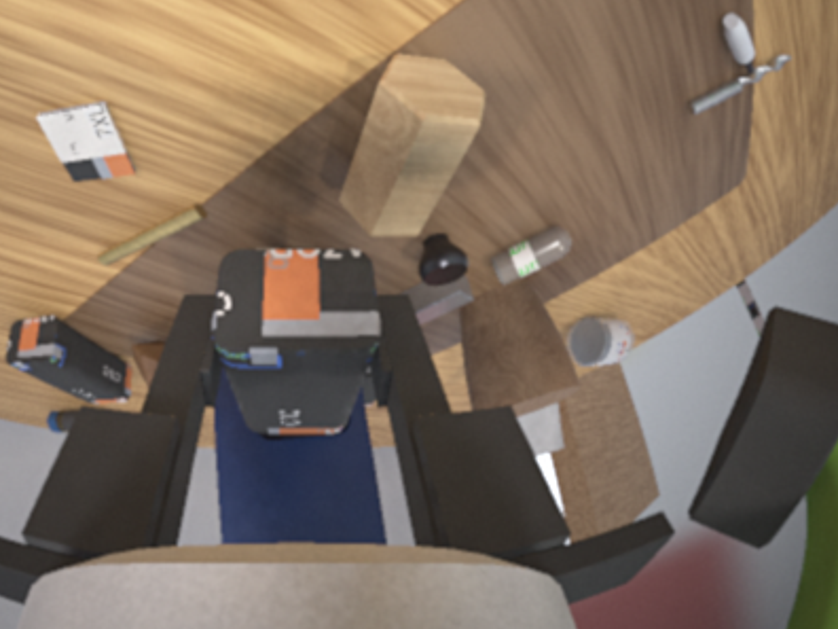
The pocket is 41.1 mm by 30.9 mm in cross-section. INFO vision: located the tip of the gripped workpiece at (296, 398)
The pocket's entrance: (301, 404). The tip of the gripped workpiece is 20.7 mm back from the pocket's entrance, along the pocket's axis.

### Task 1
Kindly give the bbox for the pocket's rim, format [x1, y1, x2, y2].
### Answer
[252, 366, 353, 441]

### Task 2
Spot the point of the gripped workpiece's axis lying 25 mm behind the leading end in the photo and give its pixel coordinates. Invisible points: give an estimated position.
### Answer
(296, 378)

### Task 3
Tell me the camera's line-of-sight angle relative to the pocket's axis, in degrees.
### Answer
14 degrees

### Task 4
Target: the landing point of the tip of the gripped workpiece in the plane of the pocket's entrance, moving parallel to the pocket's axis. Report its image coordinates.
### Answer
(295, 410)

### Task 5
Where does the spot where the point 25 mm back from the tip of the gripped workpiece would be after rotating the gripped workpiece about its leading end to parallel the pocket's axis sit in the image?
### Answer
(297, 381)

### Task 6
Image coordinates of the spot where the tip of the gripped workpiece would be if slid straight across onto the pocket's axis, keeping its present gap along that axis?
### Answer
(302, 392)

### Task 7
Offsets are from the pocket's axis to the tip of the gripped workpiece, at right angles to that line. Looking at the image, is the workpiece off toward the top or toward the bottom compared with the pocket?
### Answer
It's off toward the bottom of the image.

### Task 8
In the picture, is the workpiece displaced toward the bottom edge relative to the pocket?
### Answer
Yes

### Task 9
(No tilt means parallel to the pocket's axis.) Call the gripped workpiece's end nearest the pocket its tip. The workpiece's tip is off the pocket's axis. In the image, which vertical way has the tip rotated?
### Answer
Down

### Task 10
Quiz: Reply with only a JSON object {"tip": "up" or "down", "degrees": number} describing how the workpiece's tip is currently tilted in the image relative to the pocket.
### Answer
{"tip": "down", "degrees": 2}

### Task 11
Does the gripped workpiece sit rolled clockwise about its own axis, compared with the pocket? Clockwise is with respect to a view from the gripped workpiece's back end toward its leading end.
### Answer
yes

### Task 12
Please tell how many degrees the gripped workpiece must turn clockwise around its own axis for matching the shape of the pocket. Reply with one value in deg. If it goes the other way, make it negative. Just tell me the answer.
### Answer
-6
